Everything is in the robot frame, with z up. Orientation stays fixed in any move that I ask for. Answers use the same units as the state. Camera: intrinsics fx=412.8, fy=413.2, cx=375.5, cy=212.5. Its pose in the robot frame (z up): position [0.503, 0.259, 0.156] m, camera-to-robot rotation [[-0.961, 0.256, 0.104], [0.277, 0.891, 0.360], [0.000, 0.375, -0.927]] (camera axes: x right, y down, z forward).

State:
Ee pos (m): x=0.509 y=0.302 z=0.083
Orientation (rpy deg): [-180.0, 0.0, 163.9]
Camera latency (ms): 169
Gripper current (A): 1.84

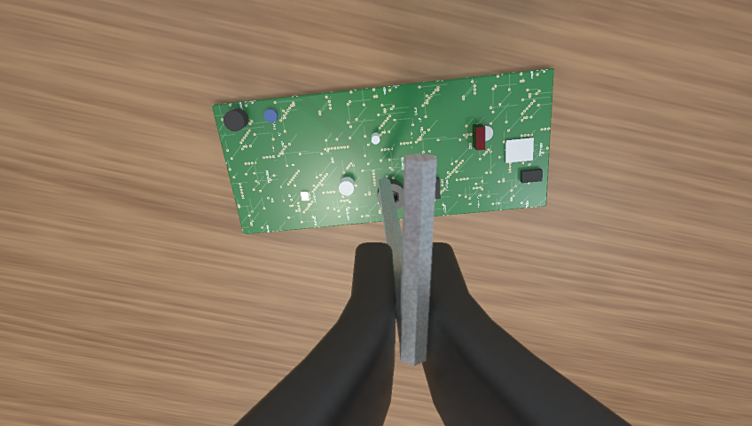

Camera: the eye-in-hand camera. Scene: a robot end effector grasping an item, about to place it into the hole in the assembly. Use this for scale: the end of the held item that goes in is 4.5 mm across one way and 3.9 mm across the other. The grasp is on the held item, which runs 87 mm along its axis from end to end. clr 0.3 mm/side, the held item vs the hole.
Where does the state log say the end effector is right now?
x=0.509 y=0.302 z=0.083
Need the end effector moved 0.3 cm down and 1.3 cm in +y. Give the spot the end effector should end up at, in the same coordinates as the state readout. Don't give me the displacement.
x=0.509 y=0.315 z=0.080
